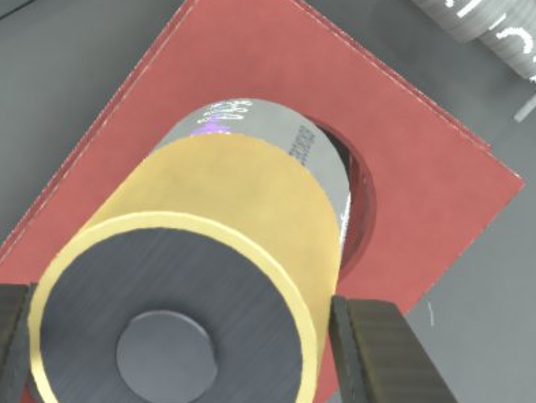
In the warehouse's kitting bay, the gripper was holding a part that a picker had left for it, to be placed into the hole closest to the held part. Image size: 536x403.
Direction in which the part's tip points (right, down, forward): [0.24, -0.30, 0.92]
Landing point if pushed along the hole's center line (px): (243, 173)
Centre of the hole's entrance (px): (273, 211)

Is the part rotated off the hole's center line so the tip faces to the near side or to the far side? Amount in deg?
Far side, 2°
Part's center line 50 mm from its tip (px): (186, 317)
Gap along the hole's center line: 15 mm

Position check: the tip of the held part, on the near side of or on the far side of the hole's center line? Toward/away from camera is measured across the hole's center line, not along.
Near side
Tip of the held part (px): (246, 198)
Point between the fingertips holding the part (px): (185, 305)

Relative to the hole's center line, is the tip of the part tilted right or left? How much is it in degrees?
Right, 10°

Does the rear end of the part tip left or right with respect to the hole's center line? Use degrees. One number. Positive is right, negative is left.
-10
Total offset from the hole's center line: 9 mm
